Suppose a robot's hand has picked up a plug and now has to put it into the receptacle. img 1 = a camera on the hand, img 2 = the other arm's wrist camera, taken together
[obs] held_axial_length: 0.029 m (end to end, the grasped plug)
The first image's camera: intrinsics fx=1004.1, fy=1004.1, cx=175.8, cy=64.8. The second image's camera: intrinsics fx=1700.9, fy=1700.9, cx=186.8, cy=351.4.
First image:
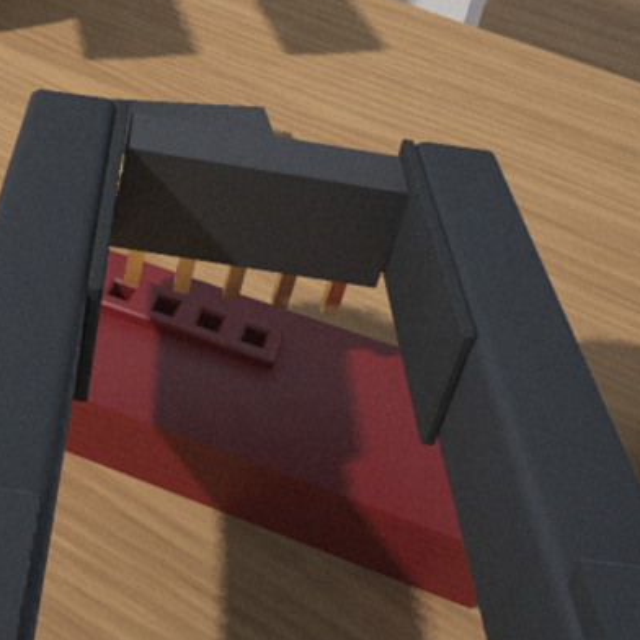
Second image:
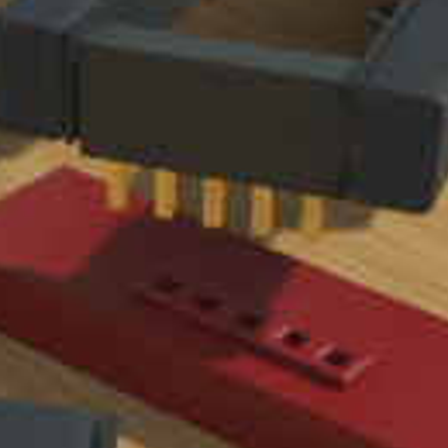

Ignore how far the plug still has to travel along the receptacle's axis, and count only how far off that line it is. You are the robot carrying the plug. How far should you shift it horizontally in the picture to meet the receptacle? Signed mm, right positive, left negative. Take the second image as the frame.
+6.6 mm

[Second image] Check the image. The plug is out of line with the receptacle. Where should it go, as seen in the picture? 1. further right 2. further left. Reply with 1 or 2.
1

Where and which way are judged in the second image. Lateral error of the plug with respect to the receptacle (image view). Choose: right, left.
Left

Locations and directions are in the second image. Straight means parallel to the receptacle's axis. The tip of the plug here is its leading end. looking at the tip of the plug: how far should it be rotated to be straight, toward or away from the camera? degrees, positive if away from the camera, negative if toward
+2°

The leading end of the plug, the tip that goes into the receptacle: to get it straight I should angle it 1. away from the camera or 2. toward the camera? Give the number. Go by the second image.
1

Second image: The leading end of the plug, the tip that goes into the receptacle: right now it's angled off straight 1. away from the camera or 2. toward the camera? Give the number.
2

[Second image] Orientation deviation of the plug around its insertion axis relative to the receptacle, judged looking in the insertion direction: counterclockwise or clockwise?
counterclockwise

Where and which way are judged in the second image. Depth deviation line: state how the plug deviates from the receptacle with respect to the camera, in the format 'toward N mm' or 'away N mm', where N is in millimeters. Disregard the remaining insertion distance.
away 10.3 mm

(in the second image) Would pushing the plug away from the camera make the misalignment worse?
Yes
